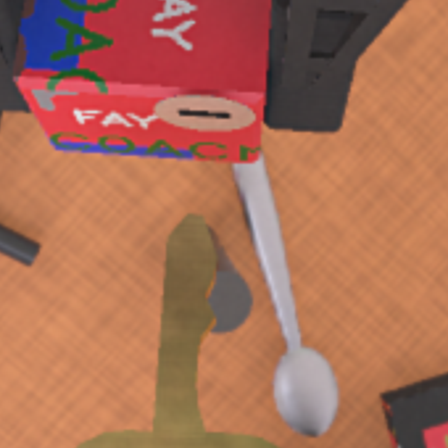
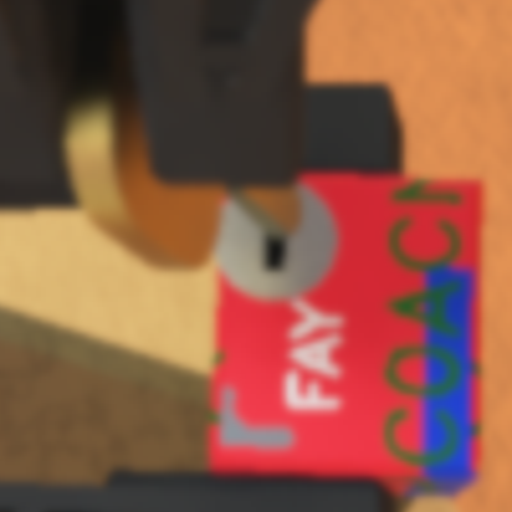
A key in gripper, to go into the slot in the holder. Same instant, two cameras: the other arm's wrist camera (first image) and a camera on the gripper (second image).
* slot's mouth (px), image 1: (204, 113)
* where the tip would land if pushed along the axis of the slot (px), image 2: (290, 240)
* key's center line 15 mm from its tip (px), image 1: (188, 342)
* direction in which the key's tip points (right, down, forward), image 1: [0.02, -0.81, 0.59]
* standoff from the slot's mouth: 12.3 mm
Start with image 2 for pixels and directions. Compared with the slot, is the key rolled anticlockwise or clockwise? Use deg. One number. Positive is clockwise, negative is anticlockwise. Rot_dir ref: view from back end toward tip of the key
0
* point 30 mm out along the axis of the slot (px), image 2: (278, 164)
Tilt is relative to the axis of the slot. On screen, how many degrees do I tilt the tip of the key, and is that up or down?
3°, up
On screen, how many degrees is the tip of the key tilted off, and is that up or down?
3°, down
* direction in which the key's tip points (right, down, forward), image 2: [0.28, 0.31, 0.91]
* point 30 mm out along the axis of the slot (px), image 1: (181, 376)
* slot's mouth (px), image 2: (275, 239)
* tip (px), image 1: (195, 218)
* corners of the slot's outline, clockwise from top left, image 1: (178, 108), (231, 112), (231, 118), (178, 115)
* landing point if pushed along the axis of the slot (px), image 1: (204, 117)
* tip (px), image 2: (292, 213)
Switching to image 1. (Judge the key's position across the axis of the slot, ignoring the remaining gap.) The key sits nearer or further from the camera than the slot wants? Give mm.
Further, 1.5 mm.
